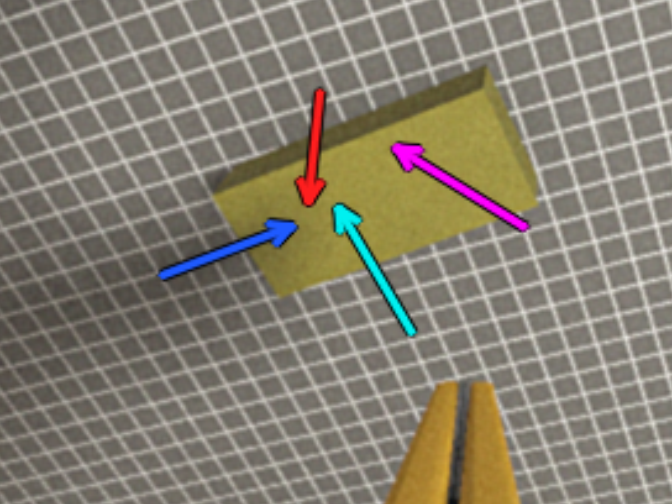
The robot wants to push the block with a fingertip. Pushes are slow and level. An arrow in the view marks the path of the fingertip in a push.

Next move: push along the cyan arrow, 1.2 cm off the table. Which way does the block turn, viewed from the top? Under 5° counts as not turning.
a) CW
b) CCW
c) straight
a

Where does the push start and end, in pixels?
From (411, 332) to (338, 208)
